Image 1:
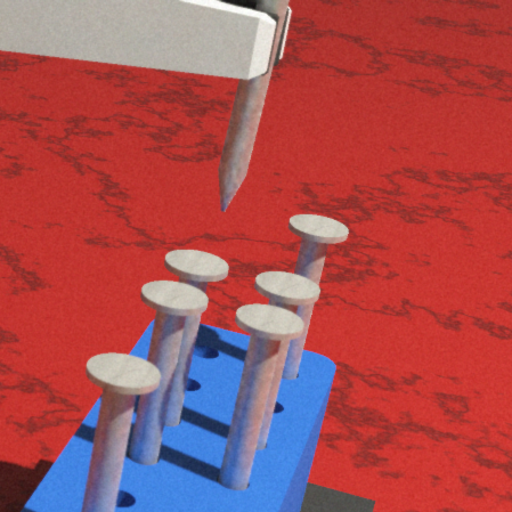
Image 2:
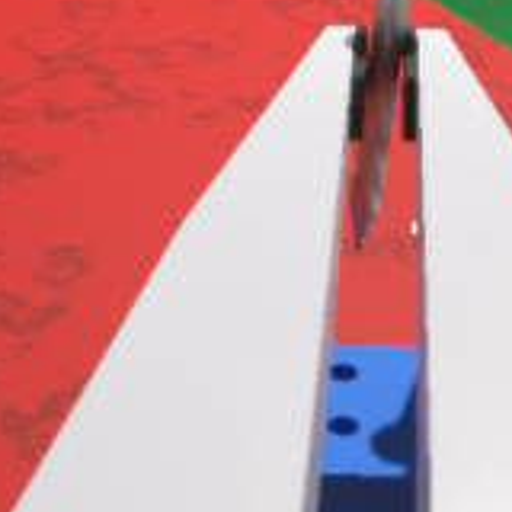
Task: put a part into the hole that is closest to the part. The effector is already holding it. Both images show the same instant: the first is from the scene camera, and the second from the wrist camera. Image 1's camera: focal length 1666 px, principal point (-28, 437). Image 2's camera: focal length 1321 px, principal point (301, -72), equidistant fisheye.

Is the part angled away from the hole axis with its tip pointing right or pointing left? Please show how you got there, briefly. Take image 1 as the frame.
Tip at (222, 210)
30 mm back along its center line: (268, 21)
If it were straight, that would be at (263, 15)
The difference has a component of 6.5 px right
At about 7.07 px/mm, that's 6.5 / 7.07 = 0.9 mm
Its back end leans asin(0.9 / 30) = 2° that way, so its tip points left
So: left

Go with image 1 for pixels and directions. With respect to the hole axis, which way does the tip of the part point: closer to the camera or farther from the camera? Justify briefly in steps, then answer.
If it were straight, the part would be seen about 70° from end-on
It's seen about 66° from end-on
Its back end leans 70 - 66 = 4° closer to the camera, so its tip points farther from the camera
So: farther
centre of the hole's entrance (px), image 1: (186, 383)
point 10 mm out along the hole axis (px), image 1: (197, 328)
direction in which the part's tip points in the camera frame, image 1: [-0.13, 0.82, 0.55]
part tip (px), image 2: (358, 249)
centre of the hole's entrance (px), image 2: (343, 426)
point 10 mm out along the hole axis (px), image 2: (346, 371)
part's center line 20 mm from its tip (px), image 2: (377, 114)
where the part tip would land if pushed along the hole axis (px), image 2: (347, 424)
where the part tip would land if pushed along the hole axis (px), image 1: (186, 385)
